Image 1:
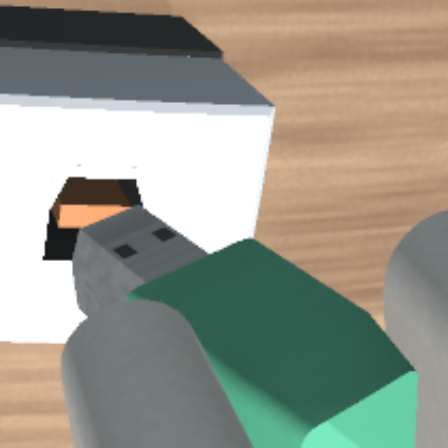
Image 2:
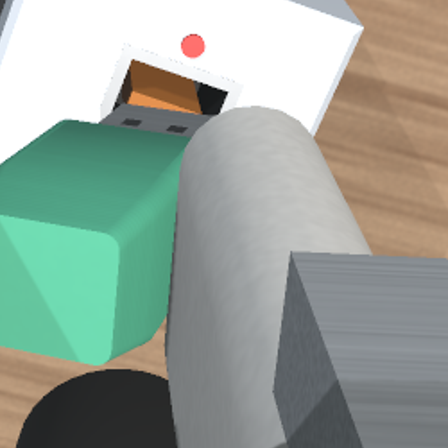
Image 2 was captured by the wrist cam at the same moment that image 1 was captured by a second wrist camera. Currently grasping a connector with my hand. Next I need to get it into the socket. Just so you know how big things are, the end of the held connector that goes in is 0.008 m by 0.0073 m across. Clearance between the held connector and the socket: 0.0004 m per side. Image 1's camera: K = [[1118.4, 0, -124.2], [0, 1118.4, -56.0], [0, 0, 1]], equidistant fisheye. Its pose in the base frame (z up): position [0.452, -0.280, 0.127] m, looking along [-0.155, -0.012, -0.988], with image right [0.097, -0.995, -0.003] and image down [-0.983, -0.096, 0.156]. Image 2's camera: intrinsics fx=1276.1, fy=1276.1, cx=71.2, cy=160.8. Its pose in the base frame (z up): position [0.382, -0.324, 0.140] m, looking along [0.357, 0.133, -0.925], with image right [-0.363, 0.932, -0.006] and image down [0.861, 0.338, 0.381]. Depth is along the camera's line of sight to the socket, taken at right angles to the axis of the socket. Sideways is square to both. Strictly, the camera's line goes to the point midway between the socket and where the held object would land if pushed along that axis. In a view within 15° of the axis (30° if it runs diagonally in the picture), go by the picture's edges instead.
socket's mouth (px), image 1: (96, 220)
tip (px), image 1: (113, 252)
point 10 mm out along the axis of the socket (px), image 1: (118, 268)
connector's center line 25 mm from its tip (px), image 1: (301, 402)
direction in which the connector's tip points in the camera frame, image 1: [-0.32, -0.17, 0.93]
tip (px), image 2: (168, 153)
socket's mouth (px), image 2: (163, 117)
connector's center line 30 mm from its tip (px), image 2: (45, 281)
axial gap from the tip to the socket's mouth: 8 mm
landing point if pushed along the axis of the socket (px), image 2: (162, 120)
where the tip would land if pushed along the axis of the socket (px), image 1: (96, 217)
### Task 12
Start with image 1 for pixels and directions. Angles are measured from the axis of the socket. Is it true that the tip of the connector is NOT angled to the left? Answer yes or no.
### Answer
no
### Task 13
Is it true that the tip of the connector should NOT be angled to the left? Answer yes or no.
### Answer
yes
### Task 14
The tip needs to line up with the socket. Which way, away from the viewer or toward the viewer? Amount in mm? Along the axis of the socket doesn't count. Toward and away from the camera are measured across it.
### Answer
0 mm
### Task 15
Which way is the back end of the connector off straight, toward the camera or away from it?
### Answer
Away from the camera, by 10°.
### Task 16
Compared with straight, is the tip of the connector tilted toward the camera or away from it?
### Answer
The tip is tilted 10° toward the camera.
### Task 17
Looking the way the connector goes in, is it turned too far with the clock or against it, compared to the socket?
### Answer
Against it
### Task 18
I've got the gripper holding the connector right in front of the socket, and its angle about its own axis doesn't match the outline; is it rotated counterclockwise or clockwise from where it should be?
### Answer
It's rotated 17° counterclockwise from where it should be.
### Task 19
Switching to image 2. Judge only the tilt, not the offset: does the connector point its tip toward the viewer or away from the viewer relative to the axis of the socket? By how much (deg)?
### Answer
away, 10°
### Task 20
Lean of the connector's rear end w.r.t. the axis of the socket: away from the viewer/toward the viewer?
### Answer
toward
